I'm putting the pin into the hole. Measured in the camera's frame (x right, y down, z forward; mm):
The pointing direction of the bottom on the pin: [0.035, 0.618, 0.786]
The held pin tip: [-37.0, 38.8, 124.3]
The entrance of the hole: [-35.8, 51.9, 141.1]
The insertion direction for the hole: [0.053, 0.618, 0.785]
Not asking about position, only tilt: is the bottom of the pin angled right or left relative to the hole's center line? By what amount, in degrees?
Left, 1°
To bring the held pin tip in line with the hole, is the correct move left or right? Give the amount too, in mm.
Right, 0.1 mm
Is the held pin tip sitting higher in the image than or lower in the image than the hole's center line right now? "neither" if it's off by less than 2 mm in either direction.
neither
